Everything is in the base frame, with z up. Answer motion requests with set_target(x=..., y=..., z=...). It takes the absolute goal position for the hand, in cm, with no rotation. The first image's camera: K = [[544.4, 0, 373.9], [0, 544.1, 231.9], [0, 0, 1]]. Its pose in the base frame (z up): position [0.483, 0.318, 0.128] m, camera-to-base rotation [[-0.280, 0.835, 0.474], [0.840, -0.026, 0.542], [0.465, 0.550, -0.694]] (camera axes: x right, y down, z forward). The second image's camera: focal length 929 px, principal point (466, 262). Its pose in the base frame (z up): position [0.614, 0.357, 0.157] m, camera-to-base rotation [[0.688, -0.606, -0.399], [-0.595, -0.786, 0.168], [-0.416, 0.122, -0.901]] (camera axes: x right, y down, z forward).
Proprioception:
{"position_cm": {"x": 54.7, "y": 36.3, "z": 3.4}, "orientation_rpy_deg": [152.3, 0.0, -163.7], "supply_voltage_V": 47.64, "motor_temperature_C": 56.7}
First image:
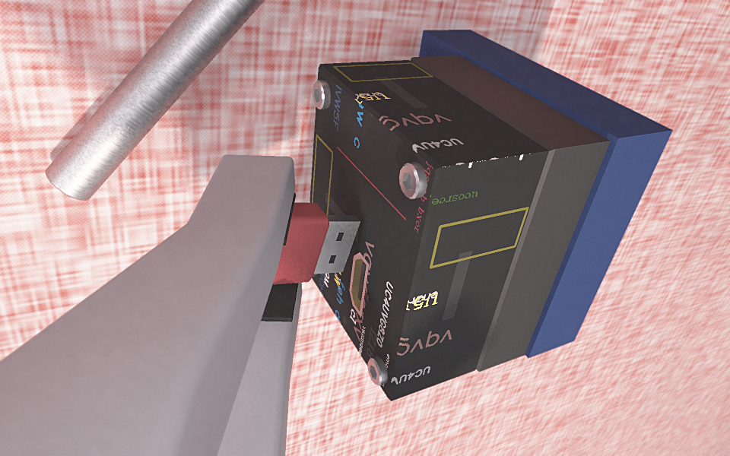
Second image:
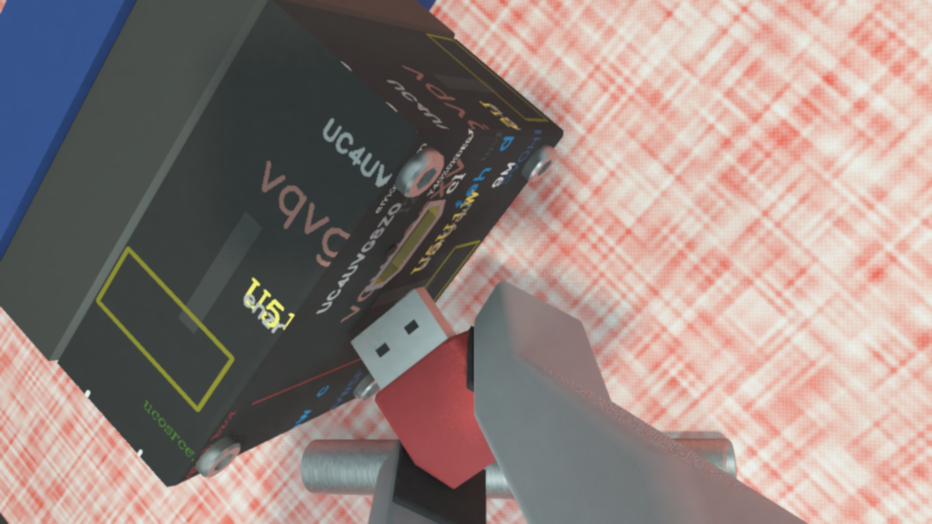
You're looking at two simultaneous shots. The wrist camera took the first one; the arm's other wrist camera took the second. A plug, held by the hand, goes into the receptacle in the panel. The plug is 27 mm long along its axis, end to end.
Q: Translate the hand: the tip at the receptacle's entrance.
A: set_target(x=55.7, y=36.8, z=3.6)

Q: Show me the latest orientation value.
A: [152.3, 0.0, -163.7]

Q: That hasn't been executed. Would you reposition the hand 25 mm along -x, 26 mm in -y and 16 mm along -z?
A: set_target(x=52.2, y=33.7, z=1.8)
